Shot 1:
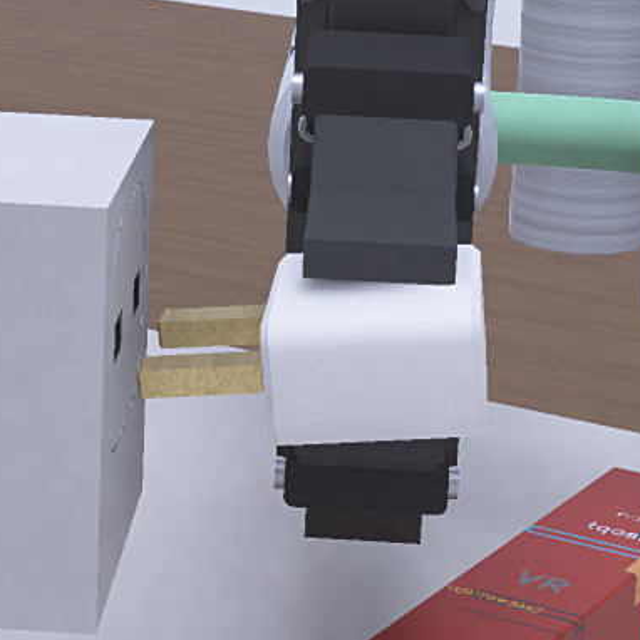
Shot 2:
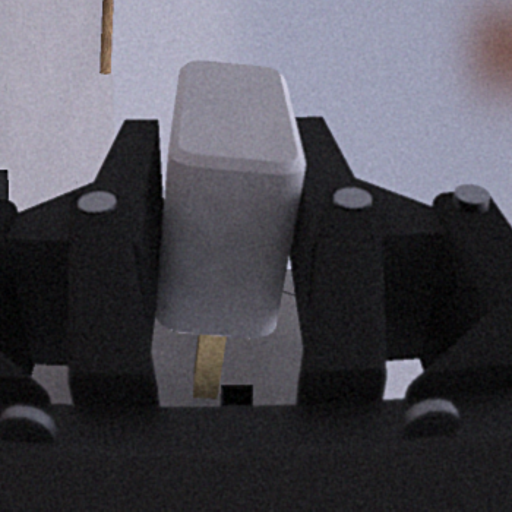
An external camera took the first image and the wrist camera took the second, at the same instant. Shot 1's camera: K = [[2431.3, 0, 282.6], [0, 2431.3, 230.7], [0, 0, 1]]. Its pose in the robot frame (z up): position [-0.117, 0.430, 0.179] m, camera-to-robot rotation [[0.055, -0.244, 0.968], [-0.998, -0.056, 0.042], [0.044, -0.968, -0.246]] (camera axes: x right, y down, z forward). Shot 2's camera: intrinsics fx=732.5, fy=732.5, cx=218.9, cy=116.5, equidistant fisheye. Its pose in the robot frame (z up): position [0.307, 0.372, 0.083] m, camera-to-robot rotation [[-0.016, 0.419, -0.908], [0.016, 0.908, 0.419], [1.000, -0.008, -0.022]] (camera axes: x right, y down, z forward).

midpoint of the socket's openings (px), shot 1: (127, 314)
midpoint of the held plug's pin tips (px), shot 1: (150, 352)
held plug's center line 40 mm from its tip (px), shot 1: (434, 338)
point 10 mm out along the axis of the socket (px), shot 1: (198, 318)
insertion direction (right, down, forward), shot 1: [-1.00, -0.06, 0.04]
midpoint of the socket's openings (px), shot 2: (236, 357)
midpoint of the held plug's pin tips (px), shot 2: (205, 344)
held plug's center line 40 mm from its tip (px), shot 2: (230, 144)
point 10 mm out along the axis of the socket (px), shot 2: (236, 316)
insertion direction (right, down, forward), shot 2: [0.02, 0.91, 0.42]
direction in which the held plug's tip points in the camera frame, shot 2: [-0.10, 0.91, 0.40]
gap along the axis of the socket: 3.4 mm
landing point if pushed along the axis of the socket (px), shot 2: (206, 358)
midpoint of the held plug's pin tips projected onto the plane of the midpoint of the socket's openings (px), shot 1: (126, 351)
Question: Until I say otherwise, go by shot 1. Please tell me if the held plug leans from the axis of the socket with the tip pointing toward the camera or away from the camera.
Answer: away
